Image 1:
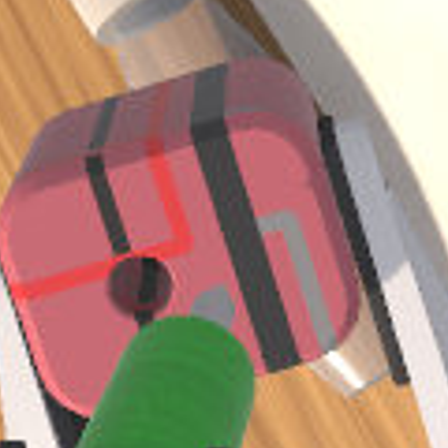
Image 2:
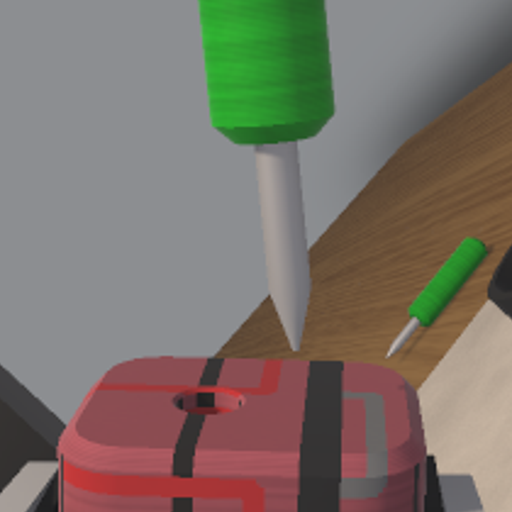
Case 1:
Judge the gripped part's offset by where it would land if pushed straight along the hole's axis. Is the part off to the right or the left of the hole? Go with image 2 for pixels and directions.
It's off to the right.

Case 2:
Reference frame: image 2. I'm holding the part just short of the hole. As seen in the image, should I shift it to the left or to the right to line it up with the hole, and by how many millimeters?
To the left, 8.8 mm

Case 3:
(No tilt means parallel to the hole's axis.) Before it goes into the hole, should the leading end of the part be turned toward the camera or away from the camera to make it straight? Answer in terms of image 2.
away

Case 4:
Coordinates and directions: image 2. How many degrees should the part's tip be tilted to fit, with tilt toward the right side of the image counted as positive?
-7°

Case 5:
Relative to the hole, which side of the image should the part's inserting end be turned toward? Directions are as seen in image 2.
Left

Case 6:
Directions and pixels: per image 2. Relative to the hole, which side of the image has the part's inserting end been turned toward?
Right

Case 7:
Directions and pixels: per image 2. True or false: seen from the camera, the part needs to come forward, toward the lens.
False

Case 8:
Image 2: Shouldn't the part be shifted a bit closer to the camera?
No
